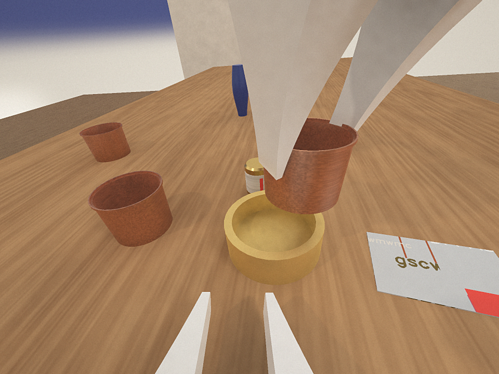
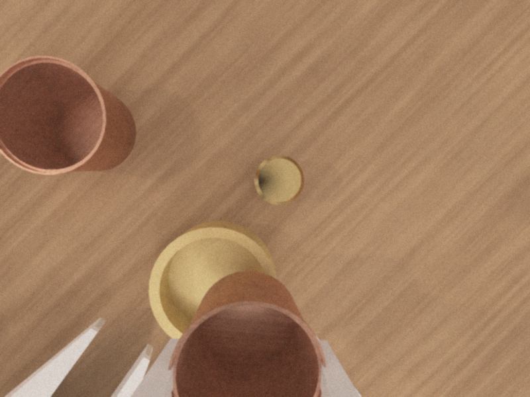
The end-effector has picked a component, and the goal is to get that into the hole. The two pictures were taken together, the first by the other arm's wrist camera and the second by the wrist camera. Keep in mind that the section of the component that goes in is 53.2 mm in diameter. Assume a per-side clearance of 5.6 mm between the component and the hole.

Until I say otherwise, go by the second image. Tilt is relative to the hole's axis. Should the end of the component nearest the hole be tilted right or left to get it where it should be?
right
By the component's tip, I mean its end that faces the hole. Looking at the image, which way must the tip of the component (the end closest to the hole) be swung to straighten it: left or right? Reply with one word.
right
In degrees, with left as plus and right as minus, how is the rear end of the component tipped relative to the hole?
-2°
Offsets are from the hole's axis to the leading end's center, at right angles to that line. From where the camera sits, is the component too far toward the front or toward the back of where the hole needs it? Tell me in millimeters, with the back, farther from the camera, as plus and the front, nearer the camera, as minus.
+4 mm
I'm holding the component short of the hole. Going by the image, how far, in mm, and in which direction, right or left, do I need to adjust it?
22 mm, left
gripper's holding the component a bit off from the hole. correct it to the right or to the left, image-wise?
to the left
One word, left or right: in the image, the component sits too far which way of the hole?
right
